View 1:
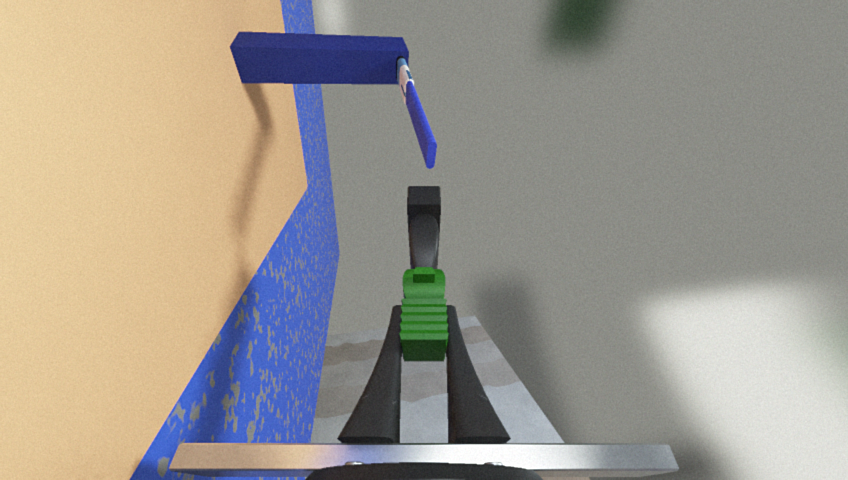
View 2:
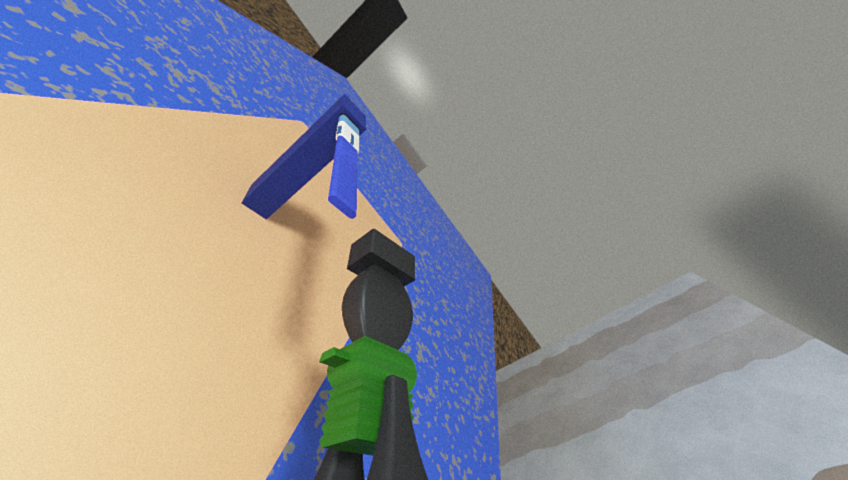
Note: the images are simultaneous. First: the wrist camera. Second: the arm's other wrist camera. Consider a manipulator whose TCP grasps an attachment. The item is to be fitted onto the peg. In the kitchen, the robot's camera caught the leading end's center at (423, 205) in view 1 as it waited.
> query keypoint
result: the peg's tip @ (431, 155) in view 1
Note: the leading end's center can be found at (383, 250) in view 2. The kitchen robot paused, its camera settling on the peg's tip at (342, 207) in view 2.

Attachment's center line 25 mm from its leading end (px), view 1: (423, 244)
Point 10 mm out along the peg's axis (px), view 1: (436, 169)
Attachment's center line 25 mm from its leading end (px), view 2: (379, 300)
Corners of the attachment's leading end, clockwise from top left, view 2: (349, 244), (373, 227), (416, 256), (392, 270)
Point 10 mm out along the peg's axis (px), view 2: (341, 221)
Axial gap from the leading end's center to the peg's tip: 3.5 mm
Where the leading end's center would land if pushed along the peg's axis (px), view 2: (383, 245)
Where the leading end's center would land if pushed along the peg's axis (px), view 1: (422, 200)

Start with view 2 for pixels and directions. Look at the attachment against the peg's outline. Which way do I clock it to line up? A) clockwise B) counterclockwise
A

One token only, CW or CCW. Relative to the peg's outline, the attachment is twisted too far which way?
CCW

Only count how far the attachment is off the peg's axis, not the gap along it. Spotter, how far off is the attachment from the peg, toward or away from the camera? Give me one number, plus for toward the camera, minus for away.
-19.9 mm

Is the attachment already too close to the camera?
No

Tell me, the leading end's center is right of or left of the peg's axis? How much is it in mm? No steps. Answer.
16.4 mm right

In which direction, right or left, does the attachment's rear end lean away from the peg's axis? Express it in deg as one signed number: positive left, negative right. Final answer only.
7

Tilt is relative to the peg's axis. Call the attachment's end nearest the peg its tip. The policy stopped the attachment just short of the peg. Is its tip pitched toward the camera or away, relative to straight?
Its tip is pitched toward the camera.

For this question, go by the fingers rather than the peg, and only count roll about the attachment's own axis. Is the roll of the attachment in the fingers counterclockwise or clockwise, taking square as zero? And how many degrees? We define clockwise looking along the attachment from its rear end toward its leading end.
0°
